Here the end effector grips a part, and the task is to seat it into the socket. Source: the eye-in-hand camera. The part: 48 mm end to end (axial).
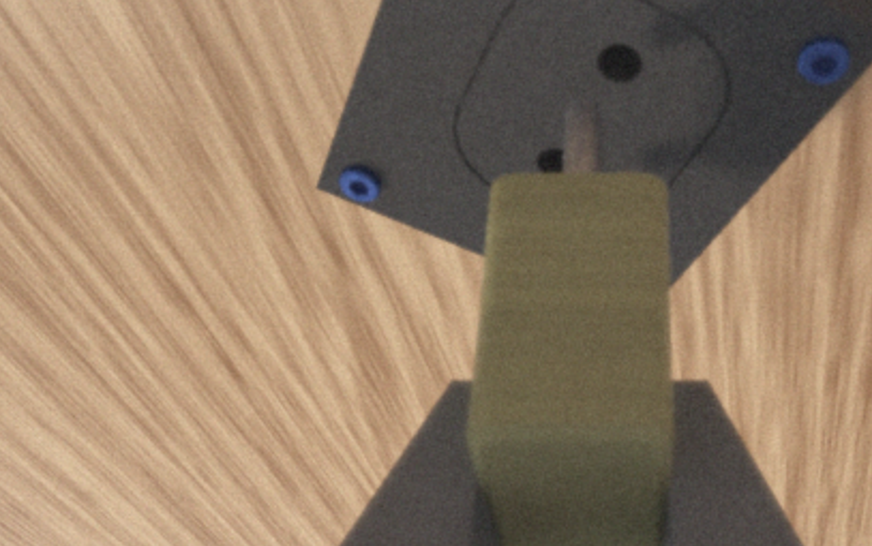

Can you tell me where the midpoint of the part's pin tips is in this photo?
(588, 170)
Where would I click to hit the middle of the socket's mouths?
(586, 117)
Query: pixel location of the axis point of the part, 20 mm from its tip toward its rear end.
(584, 297)
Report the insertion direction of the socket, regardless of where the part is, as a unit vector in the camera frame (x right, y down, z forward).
[0.10, -0.83, 0.55]
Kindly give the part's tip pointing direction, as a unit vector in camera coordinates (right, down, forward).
[0.01, -0.86, 0.51]
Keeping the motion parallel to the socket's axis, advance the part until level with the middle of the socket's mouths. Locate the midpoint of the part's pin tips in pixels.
(596, 121)
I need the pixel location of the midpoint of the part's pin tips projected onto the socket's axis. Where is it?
(577, 165)
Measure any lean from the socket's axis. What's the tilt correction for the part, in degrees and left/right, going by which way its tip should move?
6° right
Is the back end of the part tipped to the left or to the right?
right
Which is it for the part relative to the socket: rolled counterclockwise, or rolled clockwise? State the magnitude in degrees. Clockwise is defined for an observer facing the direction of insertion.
28° counterclockwise
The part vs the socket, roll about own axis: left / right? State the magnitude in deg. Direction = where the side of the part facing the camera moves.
28° left
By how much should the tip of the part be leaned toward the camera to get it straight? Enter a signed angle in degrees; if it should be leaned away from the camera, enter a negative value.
-2°
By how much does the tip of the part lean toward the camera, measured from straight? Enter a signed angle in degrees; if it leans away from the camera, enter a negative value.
2°
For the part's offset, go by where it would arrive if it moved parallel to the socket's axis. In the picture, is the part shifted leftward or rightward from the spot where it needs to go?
It's shifted rightward.
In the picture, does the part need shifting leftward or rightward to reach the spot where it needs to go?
It needs shifting leftward.
